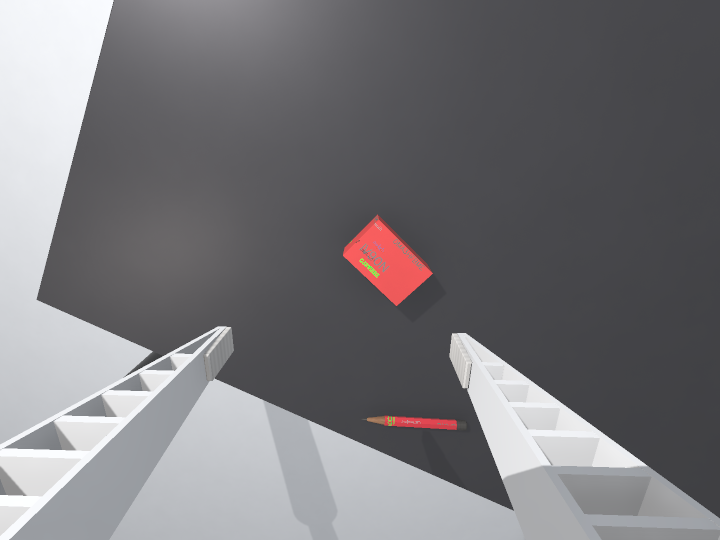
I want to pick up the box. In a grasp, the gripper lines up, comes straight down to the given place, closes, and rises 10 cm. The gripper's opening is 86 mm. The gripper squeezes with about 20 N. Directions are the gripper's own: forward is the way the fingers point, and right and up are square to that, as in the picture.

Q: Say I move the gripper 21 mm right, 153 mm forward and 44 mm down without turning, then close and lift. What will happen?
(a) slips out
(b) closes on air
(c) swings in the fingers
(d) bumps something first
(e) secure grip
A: a

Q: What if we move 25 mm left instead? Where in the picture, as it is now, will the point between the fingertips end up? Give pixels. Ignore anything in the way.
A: [279, 340]

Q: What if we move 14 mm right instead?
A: [376, 342]

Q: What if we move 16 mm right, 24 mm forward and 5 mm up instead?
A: [379, 305]

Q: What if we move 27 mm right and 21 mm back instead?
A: [418, 375]

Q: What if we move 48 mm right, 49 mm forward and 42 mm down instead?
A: [431, 366]

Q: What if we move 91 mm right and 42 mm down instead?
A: [551, 434]

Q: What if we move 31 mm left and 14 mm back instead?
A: [250, 359]

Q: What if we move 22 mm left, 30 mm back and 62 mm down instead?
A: [274, 530]
